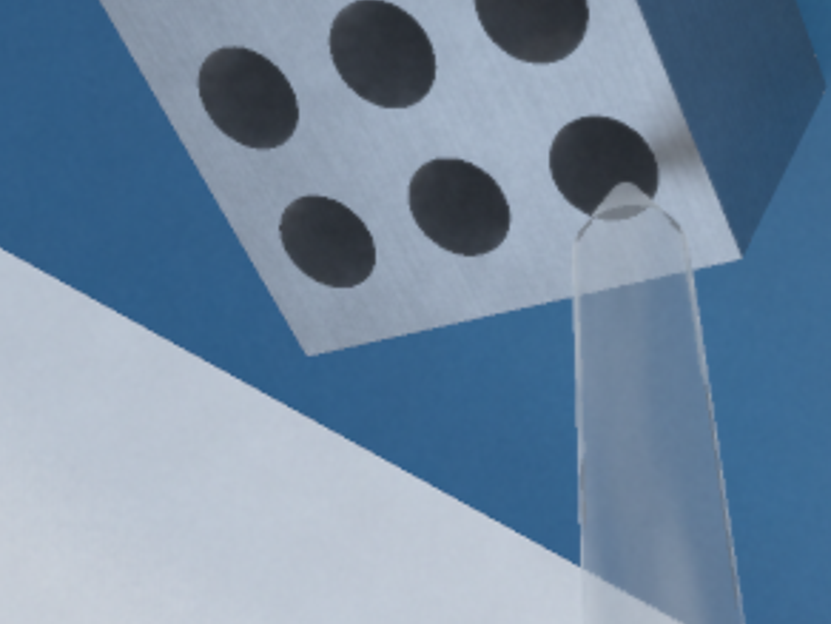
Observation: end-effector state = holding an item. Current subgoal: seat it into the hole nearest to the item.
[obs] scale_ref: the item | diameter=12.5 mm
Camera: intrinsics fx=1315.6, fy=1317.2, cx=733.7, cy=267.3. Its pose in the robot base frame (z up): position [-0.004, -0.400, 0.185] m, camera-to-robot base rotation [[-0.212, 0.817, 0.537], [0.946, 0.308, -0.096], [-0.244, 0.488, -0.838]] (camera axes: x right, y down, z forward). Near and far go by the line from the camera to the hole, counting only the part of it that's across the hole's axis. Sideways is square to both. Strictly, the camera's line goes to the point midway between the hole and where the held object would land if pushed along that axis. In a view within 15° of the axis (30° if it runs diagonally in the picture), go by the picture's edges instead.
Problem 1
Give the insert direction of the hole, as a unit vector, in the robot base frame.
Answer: [0.00, 0.00, -1.00]
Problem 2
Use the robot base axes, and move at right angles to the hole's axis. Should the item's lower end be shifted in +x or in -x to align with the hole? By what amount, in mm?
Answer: 0 mm
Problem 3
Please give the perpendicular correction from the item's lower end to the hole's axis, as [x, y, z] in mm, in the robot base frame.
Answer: [0.4, -4.2, 0.0]
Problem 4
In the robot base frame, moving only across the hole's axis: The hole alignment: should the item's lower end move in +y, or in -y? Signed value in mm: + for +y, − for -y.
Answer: -4
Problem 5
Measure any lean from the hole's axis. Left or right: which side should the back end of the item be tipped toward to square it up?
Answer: Left
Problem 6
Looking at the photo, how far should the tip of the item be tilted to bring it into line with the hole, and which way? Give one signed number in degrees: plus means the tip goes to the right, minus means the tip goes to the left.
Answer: 21.3°
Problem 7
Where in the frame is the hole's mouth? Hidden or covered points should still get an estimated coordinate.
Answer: [603, 169]
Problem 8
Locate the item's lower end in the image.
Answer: [625, 194]
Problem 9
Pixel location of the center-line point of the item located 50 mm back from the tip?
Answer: [655, 531]
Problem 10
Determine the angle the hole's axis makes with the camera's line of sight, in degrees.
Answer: 32.4°
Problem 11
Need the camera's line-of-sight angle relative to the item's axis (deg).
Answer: 34.3°
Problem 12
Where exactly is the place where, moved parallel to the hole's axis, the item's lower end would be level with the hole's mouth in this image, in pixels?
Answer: [637, 176]
